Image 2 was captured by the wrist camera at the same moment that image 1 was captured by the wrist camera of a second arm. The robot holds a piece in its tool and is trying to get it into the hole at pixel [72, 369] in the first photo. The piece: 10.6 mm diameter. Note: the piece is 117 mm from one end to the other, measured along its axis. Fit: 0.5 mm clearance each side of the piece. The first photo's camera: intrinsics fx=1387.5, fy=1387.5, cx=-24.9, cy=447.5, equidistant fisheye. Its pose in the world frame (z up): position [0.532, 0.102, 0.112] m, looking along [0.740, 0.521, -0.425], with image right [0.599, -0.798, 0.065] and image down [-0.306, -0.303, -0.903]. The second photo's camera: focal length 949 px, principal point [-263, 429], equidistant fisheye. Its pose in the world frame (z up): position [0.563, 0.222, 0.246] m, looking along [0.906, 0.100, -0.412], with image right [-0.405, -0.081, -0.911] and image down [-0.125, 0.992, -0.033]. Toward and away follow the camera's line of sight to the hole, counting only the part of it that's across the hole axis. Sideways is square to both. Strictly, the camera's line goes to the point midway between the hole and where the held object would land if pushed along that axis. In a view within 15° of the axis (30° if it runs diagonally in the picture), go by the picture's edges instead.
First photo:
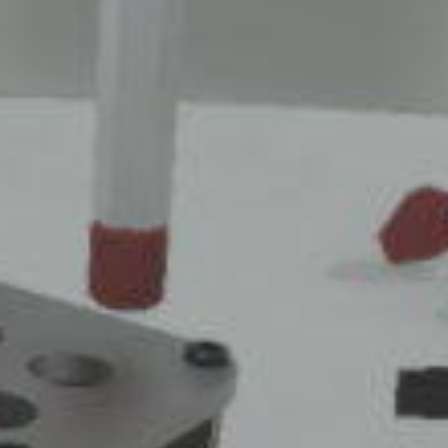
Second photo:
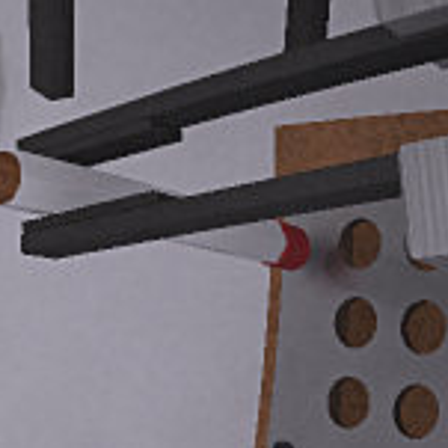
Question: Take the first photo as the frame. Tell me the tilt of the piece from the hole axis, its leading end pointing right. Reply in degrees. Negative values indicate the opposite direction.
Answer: 2
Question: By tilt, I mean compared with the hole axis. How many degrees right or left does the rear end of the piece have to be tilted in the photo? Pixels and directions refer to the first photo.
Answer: 2° right.
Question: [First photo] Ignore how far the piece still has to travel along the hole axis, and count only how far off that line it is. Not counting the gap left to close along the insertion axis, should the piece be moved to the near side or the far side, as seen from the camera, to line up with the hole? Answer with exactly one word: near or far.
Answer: near
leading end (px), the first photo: [125, 301]
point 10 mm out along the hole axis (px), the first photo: [79, 295]
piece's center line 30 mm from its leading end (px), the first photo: [138, 84]
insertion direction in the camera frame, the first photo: [-0.07, 0.90, 0.43]
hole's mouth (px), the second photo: [359, 243]
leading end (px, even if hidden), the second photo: [293, 249]
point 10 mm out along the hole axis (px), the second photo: [339, 235]
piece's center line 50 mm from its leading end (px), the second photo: [166, 215]
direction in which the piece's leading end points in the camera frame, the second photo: [0.90, 0.00, 0.44]
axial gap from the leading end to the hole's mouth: 5.0 mm
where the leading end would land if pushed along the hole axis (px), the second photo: [304, 252]
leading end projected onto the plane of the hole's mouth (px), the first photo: [121, 335]
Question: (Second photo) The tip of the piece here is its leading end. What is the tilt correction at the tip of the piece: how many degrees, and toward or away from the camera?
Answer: 2° toward the camera
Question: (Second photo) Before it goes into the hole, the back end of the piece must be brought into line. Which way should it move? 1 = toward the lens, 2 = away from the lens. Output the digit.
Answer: 2
